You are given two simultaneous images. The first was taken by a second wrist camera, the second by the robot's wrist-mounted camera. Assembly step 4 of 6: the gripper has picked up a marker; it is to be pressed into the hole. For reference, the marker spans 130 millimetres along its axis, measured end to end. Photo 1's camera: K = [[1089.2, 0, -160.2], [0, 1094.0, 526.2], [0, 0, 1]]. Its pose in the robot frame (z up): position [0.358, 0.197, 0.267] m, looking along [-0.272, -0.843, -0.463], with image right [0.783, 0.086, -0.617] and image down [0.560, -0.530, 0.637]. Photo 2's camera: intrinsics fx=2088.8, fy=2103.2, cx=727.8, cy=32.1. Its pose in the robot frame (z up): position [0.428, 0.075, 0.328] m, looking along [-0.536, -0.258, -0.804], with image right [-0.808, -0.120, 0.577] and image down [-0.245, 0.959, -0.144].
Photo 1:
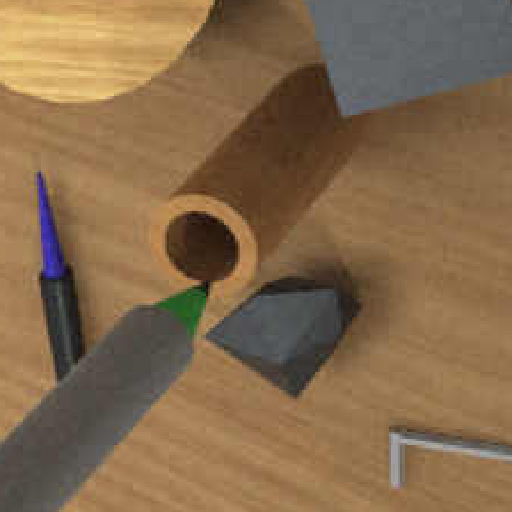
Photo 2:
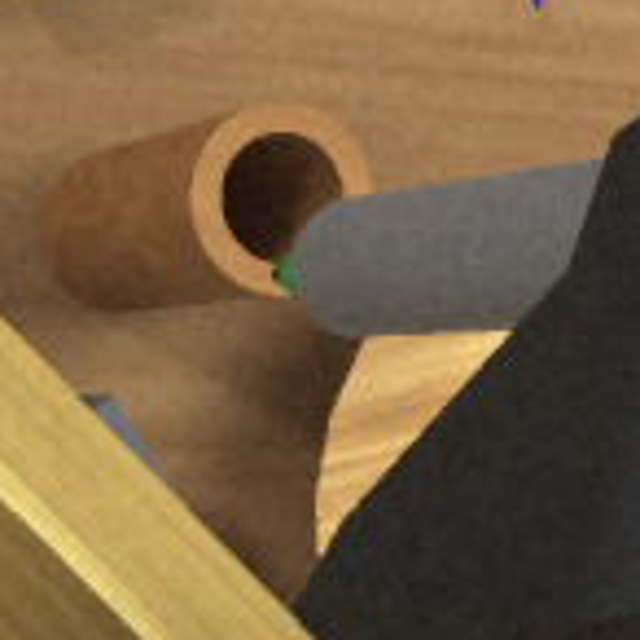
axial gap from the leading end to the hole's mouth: 24.7 mm
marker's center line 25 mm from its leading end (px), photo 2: (372, 265)
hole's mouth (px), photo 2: (283, 197)
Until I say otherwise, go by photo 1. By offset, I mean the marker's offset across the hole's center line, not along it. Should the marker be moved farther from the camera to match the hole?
Yes
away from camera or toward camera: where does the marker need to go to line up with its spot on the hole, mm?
away from camera, 15.0 mm
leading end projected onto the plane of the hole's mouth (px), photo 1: (261, 221)
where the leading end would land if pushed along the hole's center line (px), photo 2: (200, 284)
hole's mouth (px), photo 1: (200, 247)
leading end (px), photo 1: (208, 284)
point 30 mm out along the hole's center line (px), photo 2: (382, 178)
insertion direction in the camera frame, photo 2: [-0.58, 0.14, 0.80]
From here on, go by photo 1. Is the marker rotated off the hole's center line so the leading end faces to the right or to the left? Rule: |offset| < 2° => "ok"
ok
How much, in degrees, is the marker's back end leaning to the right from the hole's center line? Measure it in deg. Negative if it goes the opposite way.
-1.6
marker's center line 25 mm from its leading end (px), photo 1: (144, 352)
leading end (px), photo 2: (277, 274)
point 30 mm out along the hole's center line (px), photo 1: (135, 321)
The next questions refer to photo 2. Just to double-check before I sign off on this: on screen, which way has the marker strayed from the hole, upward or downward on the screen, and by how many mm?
Downward, 9.5 mm
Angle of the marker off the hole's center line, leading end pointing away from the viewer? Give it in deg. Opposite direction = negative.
-1.4
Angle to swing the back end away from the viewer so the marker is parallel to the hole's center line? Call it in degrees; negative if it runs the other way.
-1.4
